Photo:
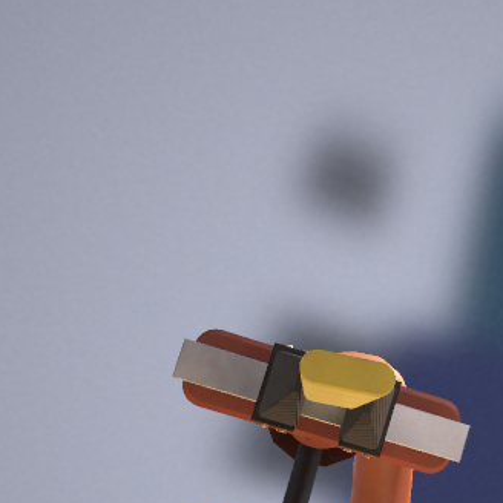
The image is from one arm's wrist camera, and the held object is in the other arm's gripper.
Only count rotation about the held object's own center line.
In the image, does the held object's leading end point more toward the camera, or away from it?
toward
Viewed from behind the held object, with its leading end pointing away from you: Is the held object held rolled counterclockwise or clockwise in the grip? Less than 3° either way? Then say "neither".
clockwise
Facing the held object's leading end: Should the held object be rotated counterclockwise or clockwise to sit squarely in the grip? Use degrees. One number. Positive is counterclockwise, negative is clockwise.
-6
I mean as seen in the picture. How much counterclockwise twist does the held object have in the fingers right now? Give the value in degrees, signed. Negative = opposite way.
6
